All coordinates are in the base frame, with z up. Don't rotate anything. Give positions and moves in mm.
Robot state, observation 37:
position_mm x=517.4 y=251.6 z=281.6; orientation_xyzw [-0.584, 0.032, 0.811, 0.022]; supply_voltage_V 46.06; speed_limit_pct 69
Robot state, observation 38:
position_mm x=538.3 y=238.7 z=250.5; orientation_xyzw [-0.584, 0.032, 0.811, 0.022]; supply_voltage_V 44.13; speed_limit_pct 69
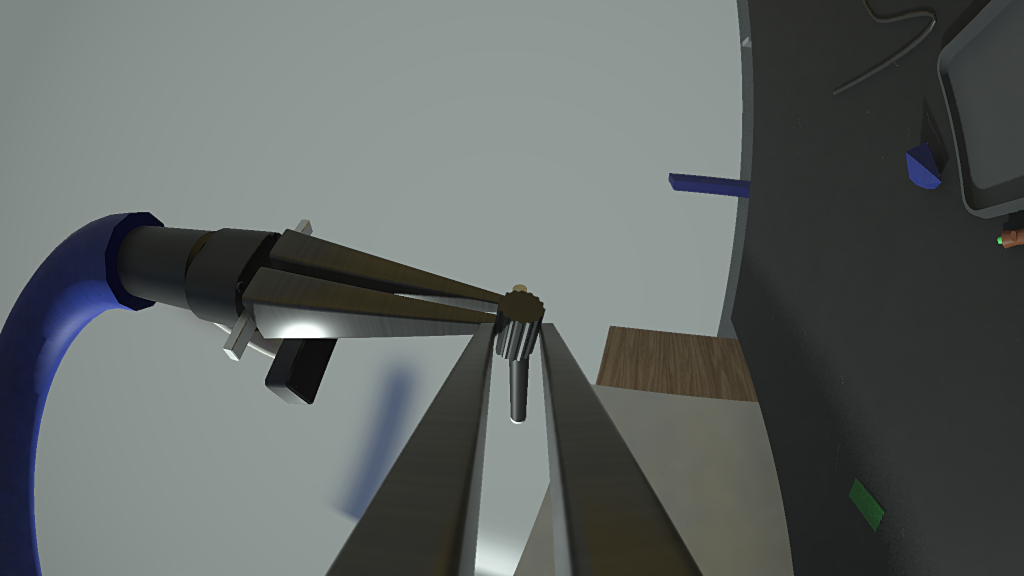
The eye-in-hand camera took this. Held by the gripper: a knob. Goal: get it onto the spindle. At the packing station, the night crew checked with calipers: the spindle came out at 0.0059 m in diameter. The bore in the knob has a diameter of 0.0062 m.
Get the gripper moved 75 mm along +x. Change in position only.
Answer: x=75.0 y=0.0 z=0.0
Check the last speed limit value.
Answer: 69%
